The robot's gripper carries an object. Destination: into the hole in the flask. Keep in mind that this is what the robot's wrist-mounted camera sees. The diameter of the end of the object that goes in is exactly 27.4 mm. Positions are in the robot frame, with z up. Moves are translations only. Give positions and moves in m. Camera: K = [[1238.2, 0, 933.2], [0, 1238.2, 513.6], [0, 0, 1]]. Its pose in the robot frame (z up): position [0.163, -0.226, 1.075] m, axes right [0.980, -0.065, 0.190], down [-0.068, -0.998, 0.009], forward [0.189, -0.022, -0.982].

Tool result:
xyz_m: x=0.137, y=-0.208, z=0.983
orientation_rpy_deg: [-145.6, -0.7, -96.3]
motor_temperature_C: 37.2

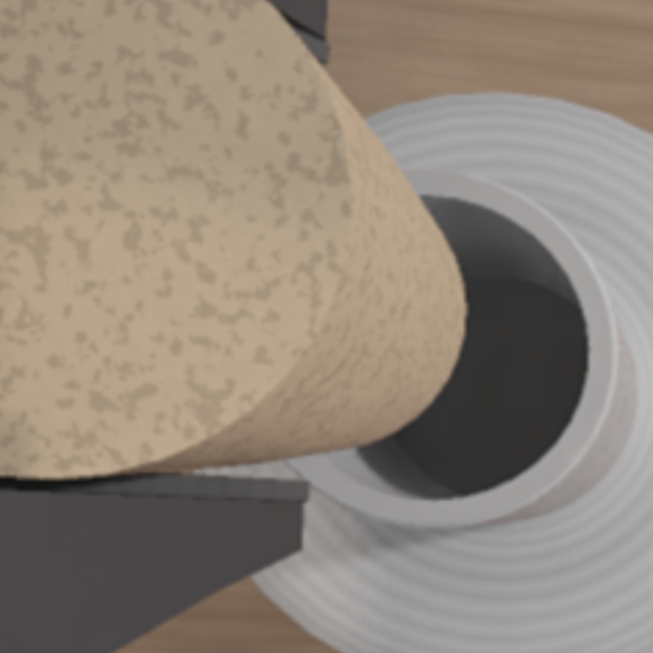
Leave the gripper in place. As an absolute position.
x=0.137, y=-0.208, z=0.983
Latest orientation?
[-145.6, -0.7, -96.3]
